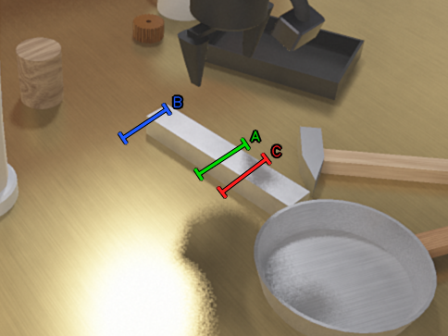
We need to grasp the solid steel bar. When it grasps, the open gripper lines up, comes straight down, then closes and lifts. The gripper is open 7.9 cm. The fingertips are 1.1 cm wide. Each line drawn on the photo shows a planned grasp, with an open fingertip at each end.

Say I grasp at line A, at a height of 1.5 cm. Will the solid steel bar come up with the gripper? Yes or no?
Yes
